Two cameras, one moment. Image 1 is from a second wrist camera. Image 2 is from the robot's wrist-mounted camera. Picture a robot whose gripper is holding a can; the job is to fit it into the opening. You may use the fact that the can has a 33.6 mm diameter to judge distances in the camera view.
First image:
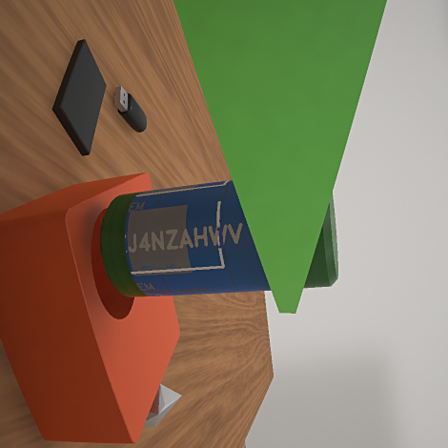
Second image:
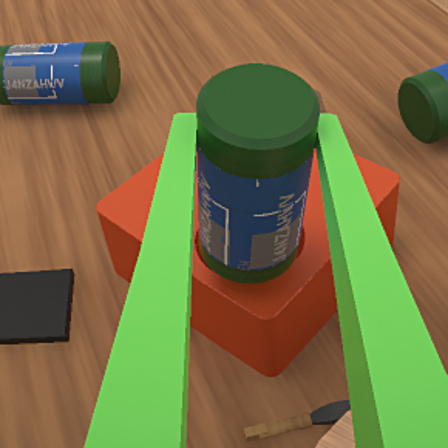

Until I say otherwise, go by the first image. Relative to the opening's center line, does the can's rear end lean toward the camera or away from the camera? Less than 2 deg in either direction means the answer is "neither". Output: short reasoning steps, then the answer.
If it were straight, the can would be seen about 68° from end-on
It's seen about 60° from end-on
Its rear end leans 68 - 60 = 8° toward the camera, so its leading end points away from the camera
Answer: Toward
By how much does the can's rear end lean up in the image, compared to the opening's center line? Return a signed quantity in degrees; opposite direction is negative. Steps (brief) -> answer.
Leading end at (124, 246)
50 mm back along its center line: (272, 233)
If it were straight, that would be at (274, 228)
The difference has a component of 4.9 px down in the image
At about 3.29 px/mm, that's 4.9 / 3.29 = 1.5 mm
Its rear end leans asin(1.5 / 50) = 2° that way, so its leading end points up in the image
Answer: -2
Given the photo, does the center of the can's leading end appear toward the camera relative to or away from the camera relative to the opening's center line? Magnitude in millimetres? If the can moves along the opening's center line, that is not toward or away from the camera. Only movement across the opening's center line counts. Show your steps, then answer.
The first image: leading end at (124, 246), opening at (116, 263)
The second image: leading end at (248, 245), opening at (249, 237)
Let g be the gap along the axis, d the offset away from the first image's camera, and s the offset downward in the first image
s ≈ -5.5 mm
In the first image it looks 3.3 mm out along the axis: 0.92 g + 0.39 d + 0.01 s = 3.3
In the second image it looks -0.7 mm across the axis (right is positive): -0.51 d + 0.86 s = -0.7
Solving: g = 7.0 mm, d = -7.9 mm
Answer: 7.9 mm toward
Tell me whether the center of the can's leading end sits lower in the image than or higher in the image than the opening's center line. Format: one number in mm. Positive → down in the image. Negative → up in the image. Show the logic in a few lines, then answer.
Leading end at (124, 246), opening at (116, 263)
Gap along the axis ≈ 7.1 mm
Pushed straight in, it lands at (105, 248)
Its miss has a component of 16.2 px up in the image
Scale that way ≈ 2.94 px/mm
Offset = 16.2 / 2.94 = 5.5 mm
Answer: -5.5
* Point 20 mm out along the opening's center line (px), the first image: (169, 257)
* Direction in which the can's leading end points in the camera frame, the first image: [-0.99, 0.08, 0.14]
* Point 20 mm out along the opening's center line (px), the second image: (245, 198)
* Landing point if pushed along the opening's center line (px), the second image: (249, 258)
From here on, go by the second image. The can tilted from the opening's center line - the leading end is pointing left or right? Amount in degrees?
6 deg left
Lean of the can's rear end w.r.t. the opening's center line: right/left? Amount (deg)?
6 deg right
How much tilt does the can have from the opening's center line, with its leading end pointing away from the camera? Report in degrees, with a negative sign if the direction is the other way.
6
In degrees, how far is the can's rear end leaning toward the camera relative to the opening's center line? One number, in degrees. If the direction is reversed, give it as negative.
6
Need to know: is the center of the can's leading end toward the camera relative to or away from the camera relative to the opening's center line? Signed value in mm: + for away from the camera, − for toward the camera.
-9.6
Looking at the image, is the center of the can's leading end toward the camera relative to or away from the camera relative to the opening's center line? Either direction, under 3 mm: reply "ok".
Toward
